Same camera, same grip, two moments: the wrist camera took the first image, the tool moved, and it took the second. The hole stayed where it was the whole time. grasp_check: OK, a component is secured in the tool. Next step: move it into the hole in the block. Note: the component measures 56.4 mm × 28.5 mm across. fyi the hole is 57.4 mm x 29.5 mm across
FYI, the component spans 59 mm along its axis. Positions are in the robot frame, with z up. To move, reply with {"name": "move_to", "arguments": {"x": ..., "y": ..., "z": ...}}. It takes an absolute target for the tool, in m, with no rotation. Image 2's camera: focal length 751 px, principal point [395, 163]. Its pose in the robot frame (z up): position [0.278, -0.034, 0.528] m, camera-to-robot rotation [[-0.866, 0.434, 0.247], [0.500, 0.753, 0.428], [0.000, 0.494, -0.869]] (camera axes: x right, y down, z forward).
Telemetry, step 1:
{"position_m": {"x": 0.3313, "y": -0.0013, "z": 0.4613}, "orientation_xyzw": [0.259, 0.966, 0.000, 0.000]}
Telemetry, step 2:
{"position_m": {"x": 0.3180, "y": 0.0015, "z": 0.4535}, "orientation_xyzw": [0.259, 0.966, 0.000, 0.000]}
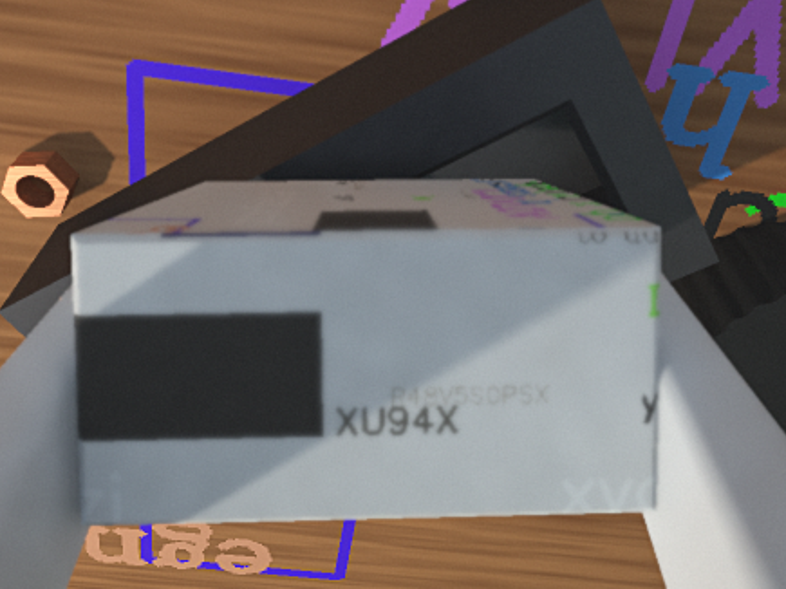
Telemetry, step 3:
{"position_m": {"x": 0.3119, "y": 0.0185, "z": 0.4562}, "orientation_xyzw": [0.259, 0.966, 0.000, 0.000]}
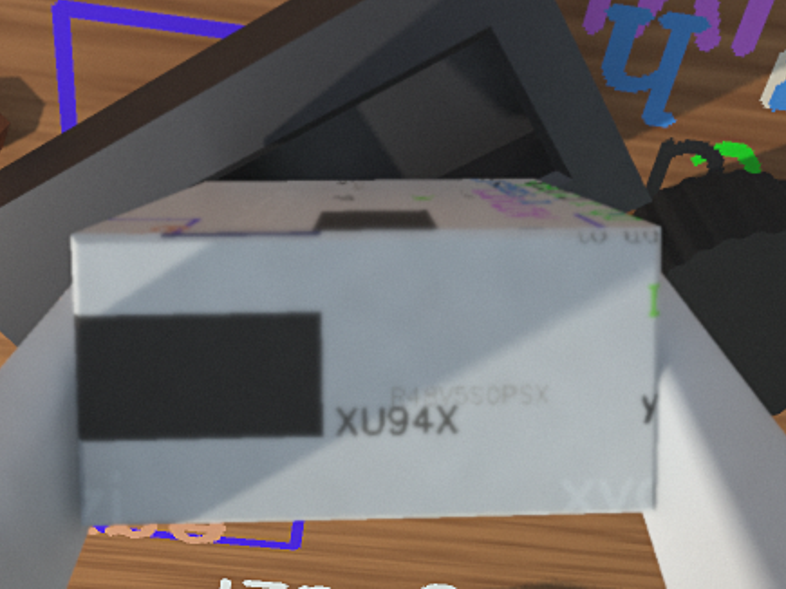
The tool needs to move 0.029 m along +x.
{"name": "move_to", "arguments": {"x": 0.3409, "y": 0.0185, "z": 0.4562}}
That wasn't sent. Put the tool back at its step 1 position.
{"name": "move_to", "arguments": {"x": 0.3313, "y": -0.0013, "z": 0.4613}}
